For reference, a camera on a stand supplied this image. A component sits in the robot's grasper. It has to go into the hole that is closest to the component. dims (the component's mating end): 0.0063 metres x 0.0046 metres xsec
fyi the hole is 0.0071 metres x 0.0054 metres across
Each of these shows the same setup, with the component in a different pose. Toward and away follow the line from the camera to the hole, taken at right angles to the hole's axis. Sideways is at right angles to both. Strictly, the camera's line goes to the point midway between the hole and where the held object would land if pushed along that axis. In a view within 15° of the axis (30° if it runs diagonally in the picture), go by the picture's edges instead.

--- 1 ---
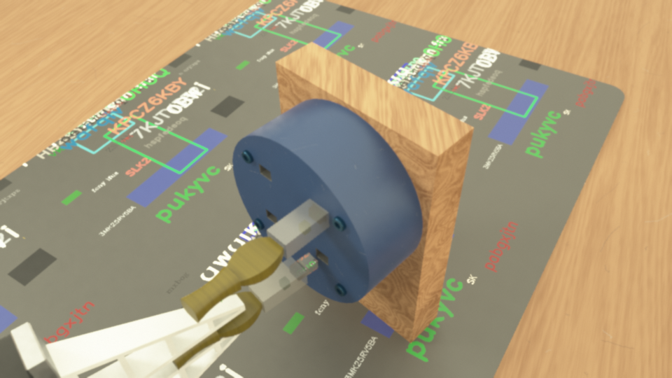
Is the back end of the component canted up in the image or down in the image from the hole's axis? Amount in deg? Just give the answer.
up, 4°
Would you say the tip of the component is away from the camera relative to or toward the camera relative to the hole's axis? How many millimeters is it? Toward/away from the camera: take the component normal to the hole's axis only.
away, 4.6 mm
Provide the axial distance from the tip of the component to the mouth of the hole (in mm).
2.1 mm

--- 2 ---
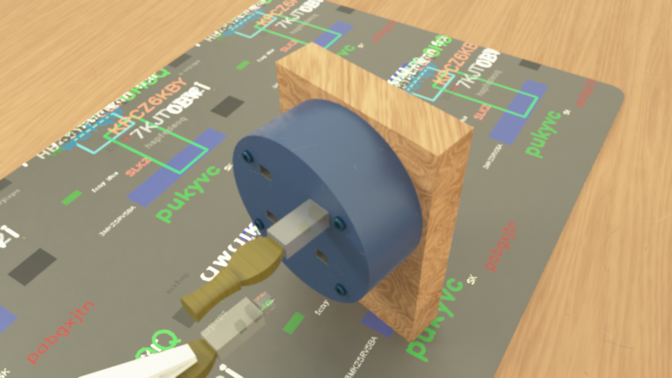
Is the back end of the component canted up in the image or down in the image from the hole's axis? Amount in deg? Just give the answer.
0°
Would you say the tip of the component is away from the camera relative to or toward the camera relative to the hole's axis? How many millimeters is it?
0.0 mm
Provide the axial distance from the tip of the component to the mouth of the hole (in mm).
29.6 mm

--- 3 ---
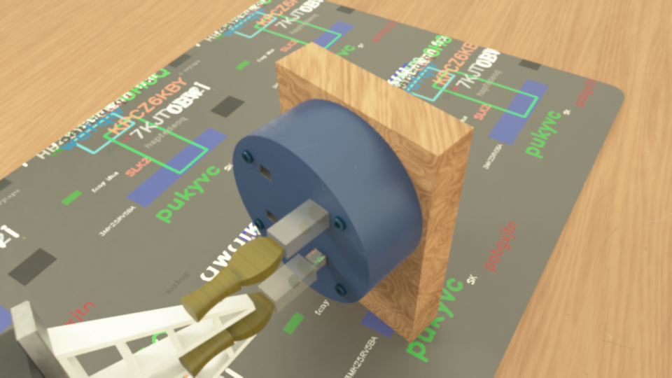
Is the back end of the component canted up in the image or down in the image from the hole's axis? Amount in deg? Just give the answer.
down, 1°
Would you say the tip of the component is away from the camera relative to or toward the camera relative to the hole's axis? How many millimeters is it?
toward, 1.5 mm
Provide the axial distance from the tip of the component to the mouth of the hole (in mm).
0.7 mm

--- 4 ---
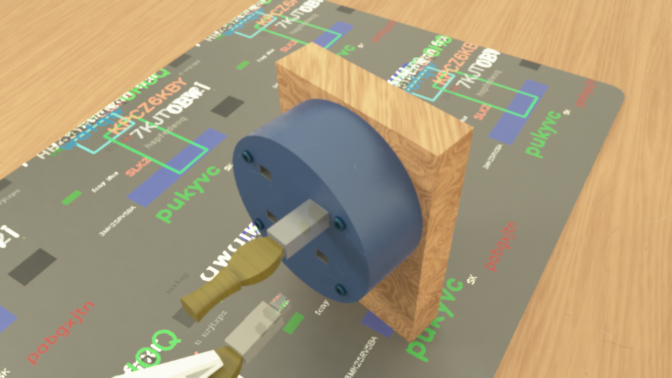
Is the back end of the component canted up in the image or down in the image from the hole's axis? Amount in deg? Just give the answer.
down, 7°
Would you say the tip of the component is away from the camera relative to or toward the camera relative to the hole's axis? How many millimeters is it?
away, 9.0 mm
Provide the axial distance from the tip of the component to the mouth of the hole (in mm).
21.6 mm
